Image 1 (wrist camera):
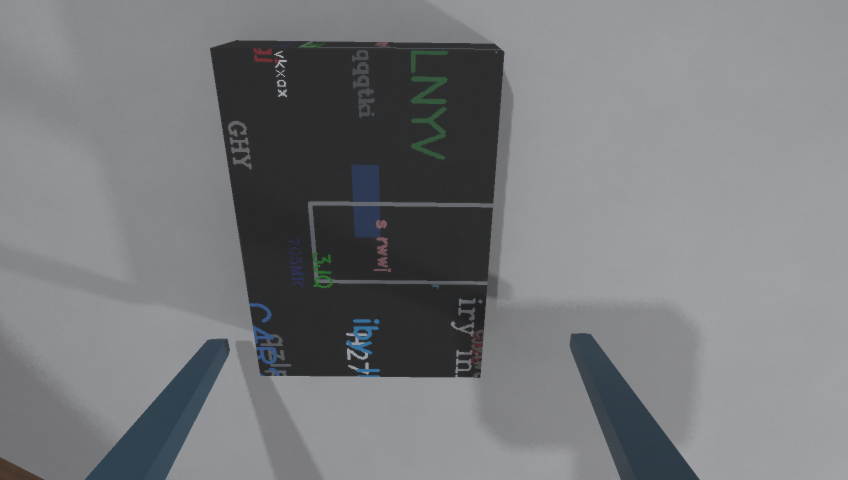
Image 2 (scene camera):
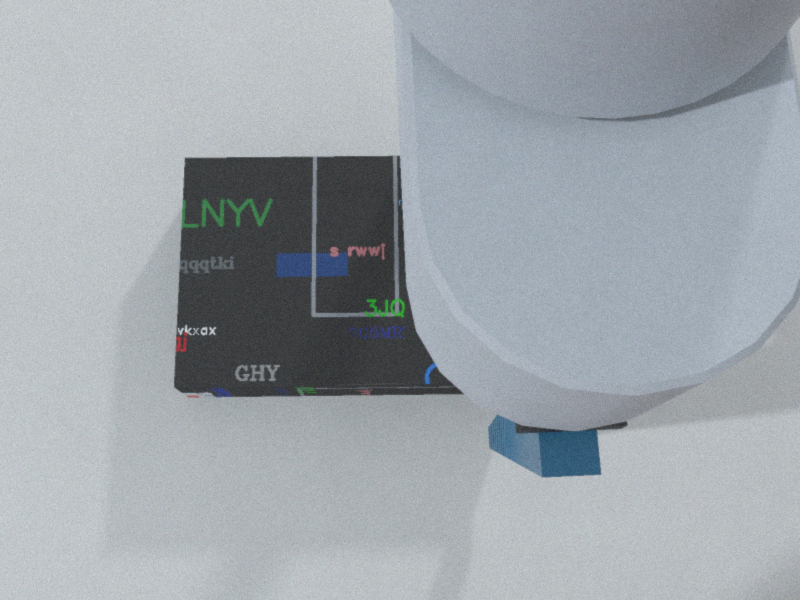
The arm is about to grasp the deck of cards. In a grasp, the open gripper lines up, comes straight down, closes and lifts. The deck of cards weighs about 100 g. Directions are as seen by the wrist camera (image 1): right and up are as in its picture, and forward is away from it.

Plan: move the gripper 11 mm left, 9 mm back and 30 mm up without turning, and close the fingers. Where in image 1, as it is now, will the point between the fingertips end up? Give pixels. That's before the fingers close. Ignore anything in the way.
(361, 246)

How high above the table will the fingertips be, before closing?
6 mm

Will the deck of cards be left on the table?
No

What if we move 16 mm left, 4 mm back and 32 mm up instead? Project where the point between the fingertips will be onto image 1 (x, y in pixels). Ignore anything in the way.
(346, 240)

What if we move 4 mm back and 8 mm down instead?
(398, 369)

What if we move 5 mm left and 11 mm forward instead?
(386, 335)

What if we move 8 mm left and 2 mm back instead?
(372, 343)
